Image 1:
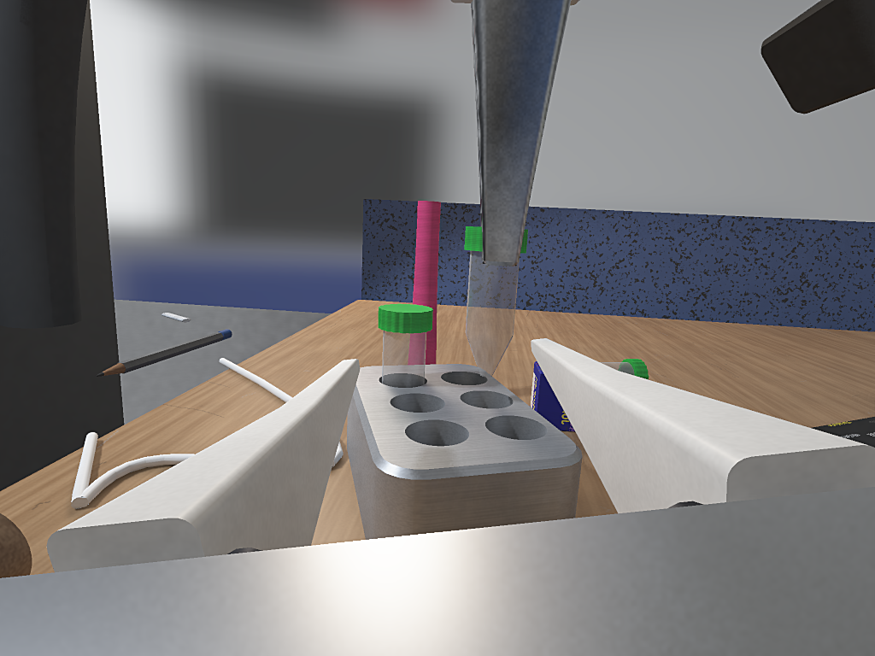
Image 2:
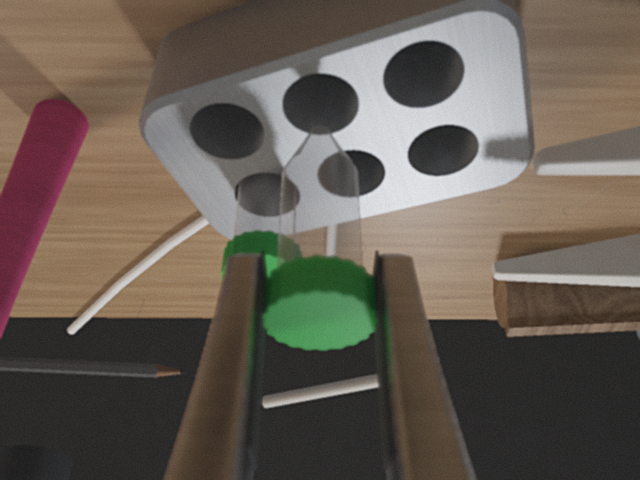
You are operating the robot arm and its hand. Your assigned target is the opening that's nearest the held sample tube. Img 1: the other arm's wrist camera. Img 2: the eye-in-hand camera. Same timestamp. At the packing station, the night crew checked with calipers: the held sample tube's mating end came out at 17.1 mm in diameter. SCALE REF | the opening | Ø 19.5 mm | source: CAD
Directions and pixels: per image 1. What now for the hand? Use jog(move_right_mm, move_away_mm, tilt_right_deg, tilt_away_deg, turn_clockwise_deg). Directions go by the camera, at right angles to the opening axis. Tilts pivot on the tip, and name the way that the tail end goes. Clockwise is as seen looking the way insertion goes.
jog(0.7, -0.2, 0, 0, 0)
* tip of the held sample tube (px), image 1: [486, 375]
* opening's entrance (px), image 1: [486, 399]
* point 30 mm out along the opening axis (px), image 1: [492, 319]
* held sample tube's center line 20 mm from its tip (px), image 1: [490, 321]
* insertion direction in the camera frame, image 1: [-0.05, 0.98, 0.20]
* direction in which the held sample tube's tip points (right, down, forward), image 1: [-0.05, 0.98, 0.19]
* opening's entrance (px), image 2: [320, 105]
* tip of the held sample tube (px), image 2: [320, 132]
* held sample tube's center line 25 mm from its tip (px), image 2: [320, 210]
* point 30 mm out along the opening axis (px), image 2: [321, 194]
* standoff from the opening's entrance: 9.0 mm
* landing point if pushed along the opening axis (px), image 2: [319, 108]
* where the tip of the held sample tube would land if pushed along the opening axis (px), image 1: [484, 398]
